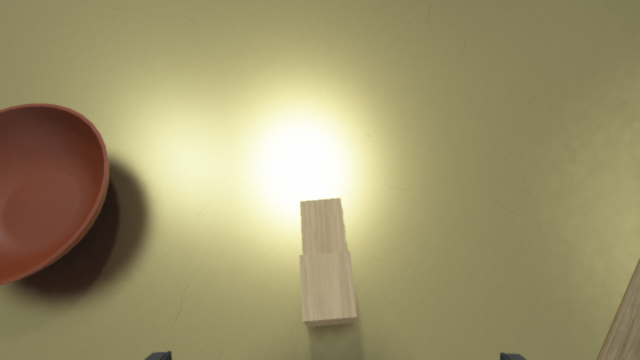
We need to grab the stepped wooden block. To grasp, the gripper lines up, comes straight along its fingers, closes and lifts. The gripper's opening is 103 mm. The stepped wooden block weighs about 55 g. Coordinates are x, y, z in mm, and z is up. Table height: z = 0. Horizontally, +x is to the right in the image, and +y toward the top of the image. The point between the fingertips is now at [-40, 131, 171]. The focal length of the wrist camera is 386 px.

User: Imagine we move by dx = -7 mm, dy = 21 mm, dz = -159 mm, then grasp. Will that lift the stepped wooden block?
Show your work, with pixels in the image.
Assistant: Open fingertips: [251, 325] and [395, 325]
Their height above the table: 12 mm
Way in: clear.
The fingers overlap it by 4 mm from their tips.
They only catch its edge, so the first finger pushes it aside.
Answer: No

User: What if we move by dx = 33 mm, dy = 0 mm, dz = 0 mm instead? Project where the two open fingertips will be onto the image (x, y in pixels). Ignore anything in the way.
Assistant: [276, 357] and [609, 359]

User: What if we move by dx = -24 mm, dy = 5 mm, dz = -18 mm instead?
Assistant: [127, 343] and [409, 344]

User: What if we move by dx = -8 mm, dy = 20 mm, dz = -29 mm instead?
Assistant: [188, 304] and [442, 304]
